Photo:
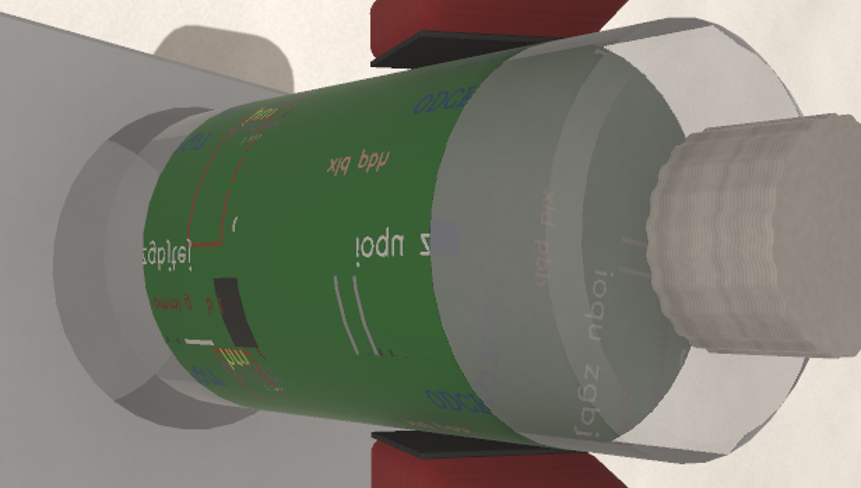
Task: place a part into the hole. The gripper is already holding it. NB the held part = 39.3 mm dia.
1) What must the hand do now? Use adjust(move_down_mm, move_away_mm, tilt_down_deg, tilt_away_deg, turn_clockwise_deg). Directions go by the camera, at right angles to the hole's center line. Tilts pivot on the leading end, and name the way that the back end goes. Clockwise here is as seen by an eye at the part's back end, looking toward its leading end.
adjust(1.4, 0.1, 0, 0, 0)
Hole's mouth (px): [203, 268]
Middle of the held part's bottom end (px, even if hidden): [230, 257]
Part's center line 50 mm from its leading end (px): [488, 248]
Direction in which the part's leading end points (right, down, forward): [-0.63, 0.00, 0.77]
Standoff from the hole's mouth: 7 mm
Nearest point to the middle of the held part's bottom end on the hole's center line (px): [231, 268]
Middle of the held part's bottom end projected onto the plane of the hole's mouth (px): [202, 258]
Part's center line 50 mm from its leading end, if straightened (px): [488, 249]
